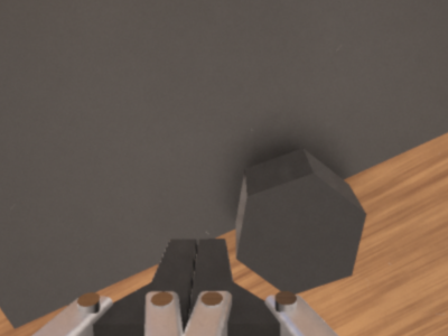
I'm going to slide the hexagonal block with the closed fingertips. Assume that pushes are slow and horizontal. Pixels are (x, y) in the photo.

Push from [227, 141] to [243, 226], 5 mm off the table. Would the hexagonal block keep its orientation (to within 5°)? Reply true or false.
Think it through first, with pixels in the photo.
In the photo, it goes mostly down.
The center of mass is at [295, 219]. Projected to the push's height, it's at [292, 207].
The push's line passes left of the center of mass.
Pushing down, left of the center of mass, turns it counterclockwise.
Answer: false
